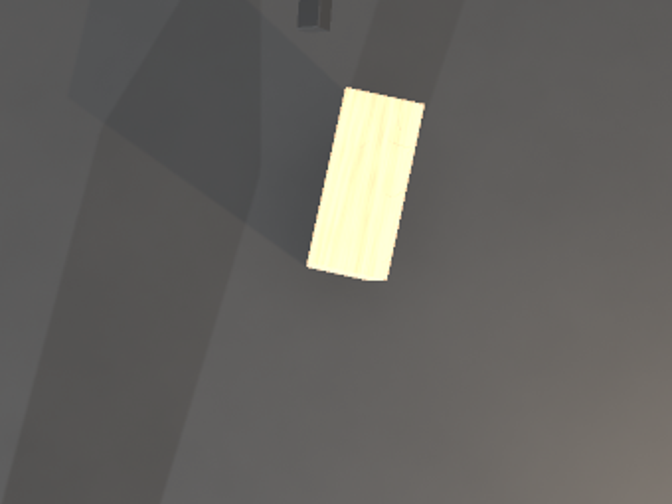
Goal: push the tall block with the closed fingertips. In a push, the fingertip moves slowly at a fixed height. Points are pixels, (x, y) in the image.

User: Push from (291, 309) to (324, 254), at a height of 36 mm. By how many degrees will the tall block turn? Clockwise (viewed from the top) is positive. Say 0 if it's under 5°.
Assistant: 0
